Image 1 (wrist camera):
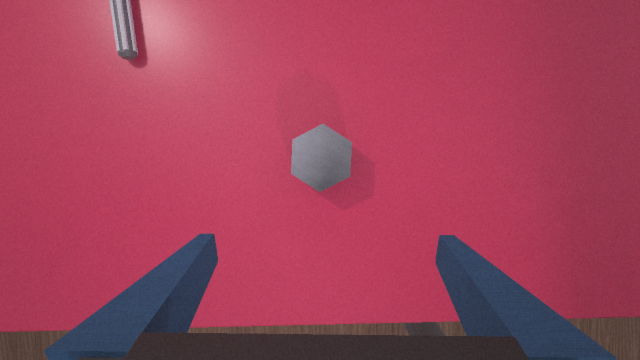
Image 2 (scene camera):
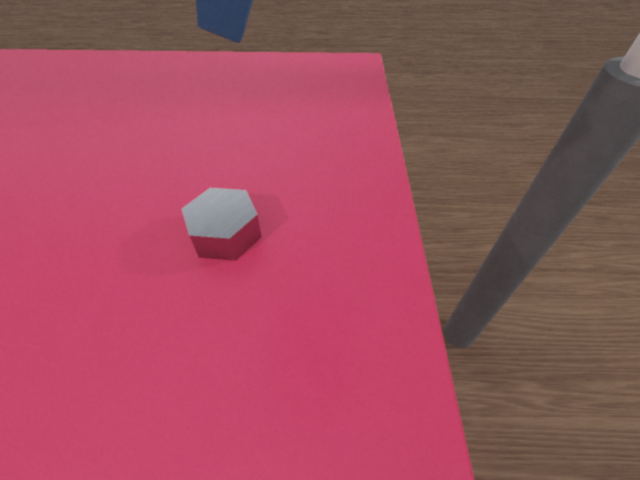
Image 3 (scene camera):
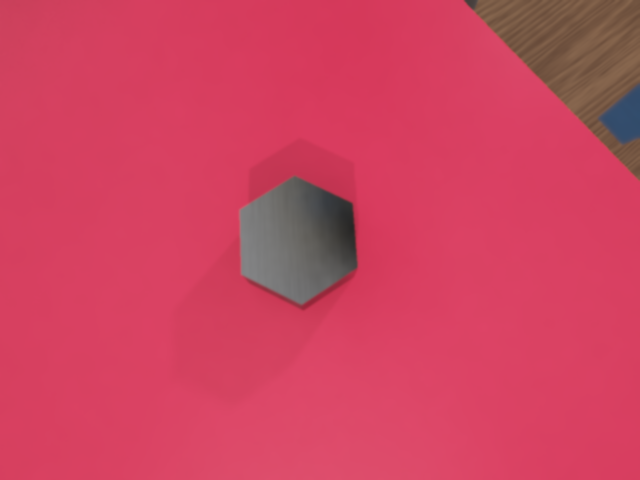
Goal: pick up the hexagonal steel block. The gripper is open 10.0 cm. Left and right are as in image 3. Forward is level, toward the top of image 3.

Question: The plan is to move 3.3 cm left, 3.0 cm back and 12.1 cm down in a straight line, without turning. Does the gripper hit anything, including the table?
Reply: No
